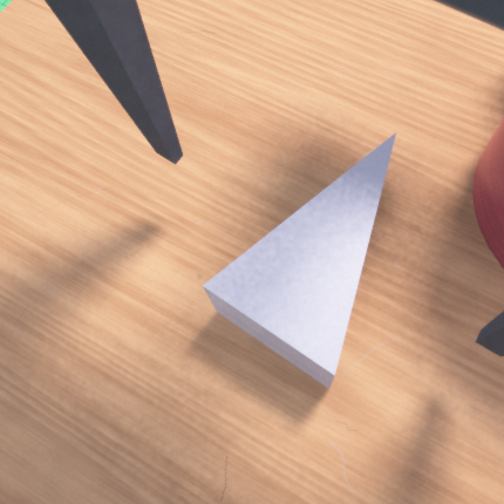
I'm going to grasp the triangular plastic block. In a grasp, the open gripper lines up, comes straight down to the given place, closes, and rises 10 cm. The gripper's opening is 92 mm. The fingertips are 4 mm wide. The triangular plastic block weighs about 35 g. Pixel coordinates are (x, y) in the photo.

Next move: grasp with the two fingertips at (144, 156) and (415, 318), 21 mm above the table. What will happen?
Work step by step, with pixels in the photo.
Way in: clear.
The fingers overlap it by 7 mm from their tips.
Width at the pads: 26 mm
Once gripped, the pads press on it about 15° from head-on.
Weight: about 35 g
Center of mass: (313, 271), 1 mm horizontally from the middle of where it's gripped
The pads can hold that.
Answer: It's held firmly, and lifts cleanly.
